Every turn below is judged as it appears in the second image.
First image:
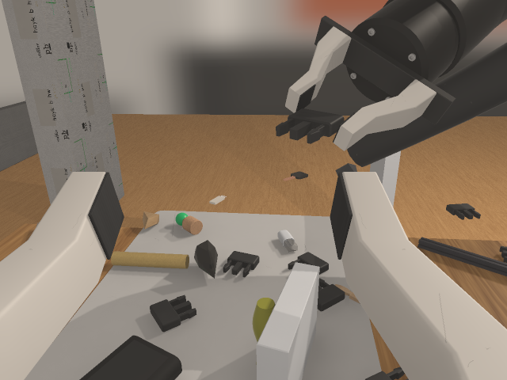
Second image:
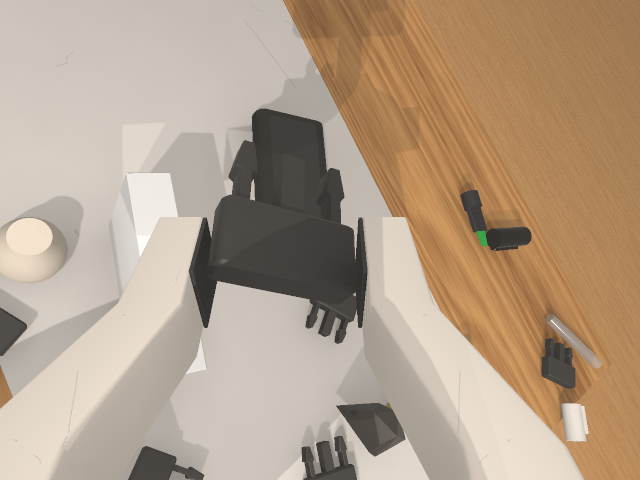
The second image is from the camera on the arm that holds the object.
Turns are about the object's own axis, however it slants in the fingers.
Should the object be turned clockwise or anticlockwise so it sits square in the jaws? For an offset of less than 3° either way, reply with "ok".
anticlockwise
